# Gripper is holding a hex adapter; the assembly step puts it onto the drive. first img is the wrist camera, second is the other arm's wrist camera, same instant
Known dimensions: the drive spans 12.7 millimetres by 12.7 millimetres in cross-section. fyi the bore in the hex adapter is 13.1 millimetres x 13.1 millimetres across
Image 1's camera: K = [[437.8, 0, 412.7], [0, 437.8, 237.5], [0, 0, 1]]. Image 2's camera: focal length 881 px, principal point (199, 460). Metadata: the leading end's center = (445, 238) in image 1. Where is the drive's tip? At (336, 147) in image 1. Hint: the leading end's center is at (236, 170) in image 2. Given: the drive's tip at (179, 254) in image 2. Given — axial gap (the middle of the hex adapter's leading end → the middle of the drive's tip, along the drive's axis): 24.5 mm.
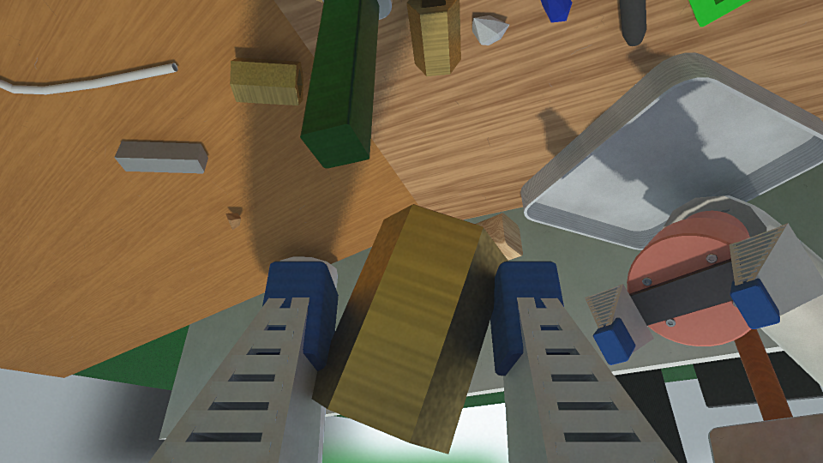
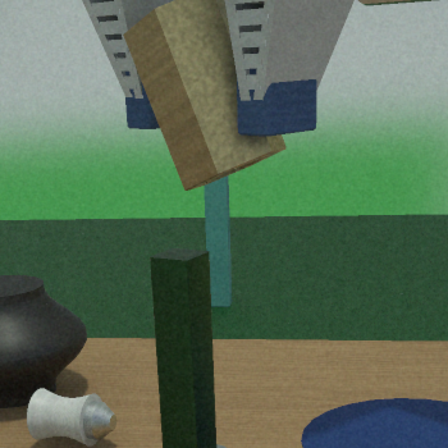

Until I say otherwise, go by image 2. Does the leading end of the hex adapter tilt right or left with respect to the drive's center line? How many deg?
right, 20°
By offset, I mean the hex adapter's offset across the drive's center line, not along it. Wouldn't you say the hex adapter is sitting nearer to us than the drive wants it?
Yes
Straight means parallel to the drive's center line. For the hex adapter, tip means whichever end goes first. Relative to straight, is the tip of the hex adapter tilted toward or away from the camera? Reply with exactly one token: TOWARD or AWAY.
TOWARD
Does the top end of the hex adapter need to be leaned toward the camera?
Yes
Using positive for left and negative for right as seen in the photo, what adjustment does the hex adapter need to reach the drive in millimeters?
+16 mm
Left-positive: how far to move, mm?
16 mm
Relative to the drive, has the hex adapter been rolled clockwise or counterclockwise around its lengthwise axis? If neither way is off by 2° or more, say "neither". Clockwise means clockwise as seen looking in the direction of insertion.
clockwise
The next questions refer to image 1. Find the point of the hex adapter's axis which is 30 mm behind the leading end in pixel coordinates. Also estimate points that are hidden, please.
(393, 377)
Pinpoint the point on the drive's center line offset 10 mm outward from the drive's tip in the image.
(332, 181)
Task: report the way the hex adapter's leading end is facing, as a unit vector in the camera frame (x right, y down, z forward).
[0.35, -0.87, 0.34]
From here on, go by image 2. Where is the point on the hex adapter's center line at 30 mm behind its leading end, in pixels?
(190, 49)
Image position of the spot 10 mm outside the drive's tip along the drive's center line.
(177, 217)
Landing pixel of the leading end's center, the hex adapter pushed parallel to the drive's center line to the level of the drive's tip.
(238, 267)
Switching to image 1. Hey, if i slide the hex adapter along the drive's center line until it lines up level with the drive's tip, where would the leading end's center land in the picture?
(441, 150)
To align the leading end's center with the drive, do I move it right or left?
left
